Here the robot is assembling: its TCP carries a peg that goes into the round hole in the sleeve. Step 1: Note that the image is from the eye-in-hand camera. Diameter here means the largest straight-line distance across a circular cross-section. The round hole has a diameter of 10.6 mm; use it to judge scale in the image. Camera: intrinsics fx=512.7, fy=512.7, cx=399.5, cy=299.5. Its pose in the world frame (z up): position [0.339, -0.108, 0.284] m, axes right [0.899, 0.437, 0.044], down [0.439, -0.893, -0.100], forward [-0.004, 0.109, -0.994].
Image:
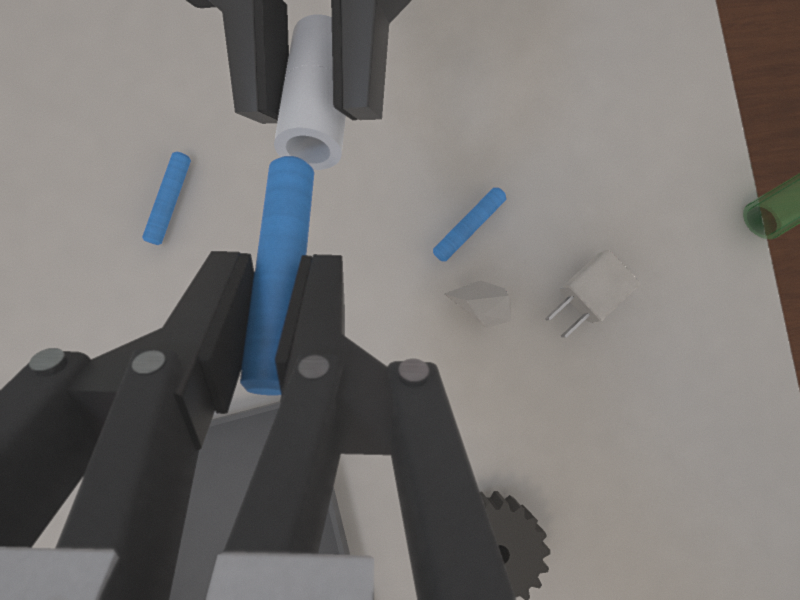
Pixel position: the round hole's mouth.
(308, 150)

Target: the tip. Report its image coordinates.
(292, 165)

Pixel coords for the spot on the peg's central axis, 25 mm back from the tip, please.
(280, 265)

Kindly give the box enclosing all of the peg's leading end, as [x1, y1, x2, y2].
[276, 155, 308, 174]

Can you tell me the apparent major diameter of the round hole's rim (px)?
45

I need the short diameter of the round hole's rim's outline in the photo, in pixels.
27

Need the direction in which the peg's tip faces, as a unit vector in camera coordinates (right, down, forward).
[0.02, -0.93, 0.35]

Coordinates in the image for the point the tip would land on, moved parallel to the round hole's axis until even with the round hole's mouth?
(296, 141)

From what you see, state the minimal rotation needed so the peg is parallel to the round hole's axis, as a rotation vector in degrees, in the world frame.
[0, 0, -2]

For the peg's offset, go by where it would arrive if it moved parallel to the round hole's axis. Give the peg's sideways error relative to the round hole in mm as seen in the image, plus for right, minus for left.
-3 mm

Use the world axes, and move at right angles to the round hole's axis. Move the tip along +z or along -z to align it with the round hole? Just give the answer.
-z

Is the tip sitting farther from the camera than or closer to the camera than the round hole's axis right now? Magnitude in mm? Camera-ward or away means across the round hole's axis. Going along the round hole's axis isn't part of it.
2 mm closer

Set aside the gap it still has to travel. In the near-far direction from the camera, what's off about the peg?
It's too near the camera.

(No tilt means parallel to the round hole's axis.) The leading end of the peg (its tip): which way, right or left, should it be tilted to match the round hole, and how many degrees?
Right, 2°
